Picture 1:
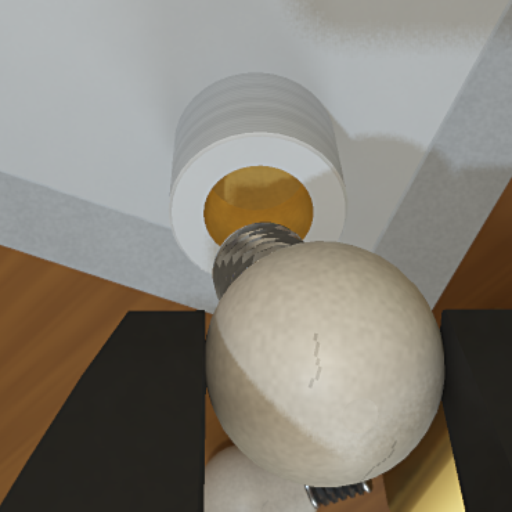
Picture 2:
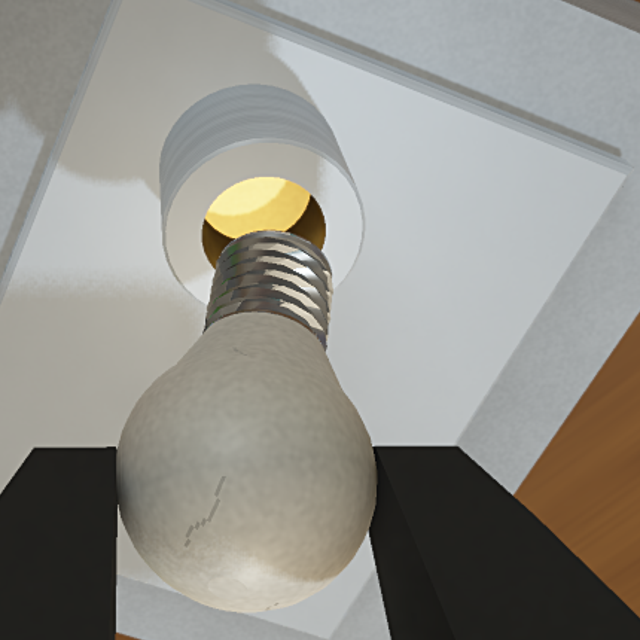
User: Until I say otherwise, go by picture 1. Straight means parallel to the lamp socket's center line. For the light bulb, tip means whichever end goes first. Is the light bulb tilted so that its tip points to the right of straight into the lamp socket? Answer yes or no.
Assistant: no
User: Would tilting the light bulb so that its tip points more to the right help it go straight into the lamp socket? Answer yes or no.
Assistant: yes
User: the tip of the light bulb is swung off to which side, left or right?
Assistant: left
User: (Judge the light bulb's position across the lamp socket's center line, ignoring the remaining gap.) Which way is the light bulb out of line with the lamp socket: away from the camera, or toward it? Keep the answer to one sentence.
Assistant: It is out of line away from the camera.
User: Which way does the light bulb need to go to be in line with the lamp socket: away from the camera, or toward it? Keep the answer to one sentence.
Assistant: It needs to go toward the camera.
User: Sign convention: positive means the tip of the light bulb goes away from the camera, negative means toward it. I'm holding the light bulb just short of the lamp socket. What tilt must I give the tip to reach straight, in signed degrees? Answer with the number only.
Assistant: -15
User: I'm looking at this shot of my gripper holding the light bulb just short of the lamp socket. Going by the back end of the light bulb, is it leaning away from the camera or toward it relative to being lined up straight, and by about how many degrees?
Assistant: Toward the camera, 15°
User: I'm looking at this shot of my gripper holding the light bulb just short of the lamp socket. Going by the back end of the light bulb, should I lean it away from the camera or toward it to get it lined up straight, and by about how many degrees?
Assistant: Away from the camera, 15°
